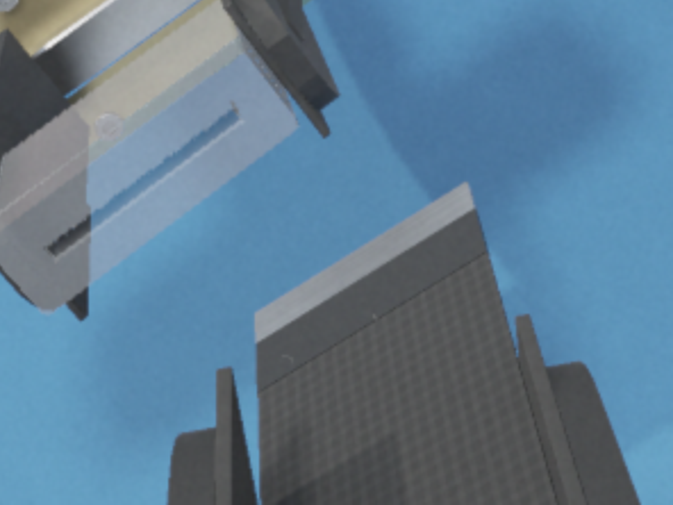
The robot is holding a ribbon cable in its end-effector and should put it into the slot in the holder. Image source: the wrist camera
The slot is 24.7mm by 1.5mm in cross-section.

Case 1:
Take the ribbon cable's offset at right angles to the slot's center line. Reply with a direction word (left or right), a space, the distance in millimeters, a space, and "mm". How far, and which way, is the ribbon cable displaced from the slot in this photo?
right 19.4 mm

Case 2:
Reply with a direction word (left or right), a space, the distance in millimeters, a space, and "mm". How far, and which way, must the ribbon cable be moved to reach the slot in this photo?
left 19.4 mm

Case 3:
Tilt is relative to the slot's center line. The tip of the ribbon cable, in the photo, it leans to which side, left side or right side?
right

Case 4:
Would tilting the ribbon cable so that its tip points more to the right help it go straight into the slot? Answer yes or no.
no

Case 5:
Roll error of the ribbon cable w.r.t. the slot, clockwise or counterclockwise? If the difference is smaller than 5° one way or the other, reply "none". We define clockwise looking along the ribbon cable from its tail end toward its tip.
none

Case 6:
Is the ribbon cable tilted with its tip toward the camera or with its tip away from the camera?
It's tilted 11° with its tip toward the camera.

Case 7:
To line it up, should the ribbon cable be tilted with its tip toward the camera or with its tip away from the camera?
Tilt it 11° with its tip away from the camera.
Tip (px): (362, 249)
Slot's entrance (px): (145, 184)
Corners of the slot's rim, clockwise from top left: (46, 249), (233, 110), (241, 120), (55, 258)
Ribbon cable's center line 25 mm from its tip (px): (392, 463)
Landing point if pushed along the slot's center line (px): (318, 143)
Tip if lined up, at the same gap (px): (153, 302)
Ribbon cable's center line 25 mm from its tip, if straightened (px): (424, 401)
